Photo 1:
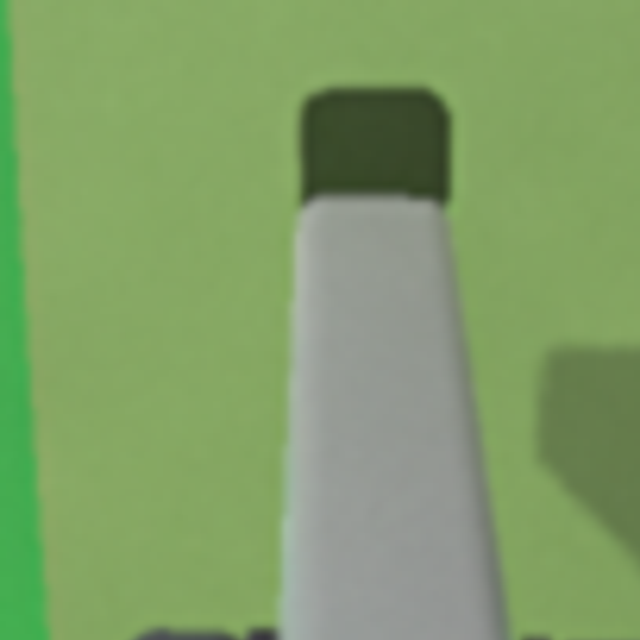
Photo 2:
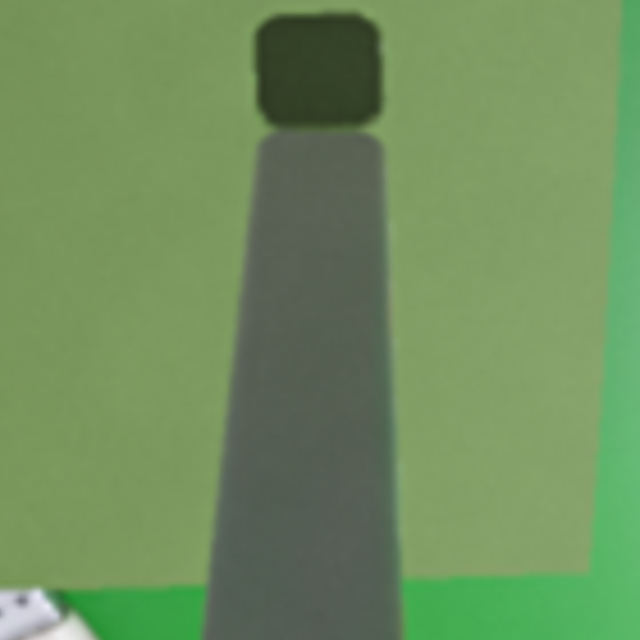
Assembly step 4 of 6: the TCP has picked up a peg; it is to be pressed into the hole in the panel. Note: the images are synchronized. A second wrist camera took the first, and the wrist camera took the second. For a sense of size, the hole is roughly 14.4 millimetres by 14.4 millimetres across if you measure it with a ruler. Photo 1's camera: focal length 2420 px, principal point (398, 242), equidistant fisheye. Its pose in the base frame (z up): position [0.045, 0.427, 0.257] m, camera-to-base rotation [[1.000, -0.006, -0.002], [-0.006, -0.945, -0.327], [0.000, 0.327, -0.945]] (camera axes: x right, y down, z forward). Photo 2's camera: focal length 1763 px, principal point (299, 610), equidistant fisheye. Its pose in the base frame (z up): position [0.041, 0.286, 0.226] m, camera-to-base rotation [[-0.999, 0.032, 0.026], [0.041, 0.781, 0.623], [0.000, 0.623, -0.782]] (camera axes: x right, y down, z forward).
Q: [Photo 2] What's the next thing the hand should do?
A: Roll the peg 2.4 degrees counterclockwise, as seen from its rear end. Then push it straight in.
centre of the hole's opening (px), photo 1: (375, 161)
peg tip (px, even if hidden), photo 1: (372, 269)
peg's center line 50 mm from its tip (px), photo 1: (385, 525)
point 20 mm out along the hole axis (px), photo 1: (373, 229)
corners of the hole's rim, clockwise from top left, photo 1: (299, 89), (451, 88), (451, 233), (301, 233)
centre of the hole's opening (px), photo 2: (317, 73)
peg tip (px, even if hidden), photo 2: (320, 188)
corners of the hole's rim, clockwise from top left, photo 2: (250, 16), (380, 11), (382, 128), (257, 133)
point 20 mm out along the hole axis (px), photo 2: (319, 141)
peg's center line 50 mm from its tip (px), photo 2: (310, 478)
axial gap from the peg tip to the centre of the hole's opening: 31.1 mm
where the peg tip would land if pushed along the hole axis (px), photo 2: (317, 74)
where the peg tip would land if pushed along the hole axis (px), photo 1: (376, 159)
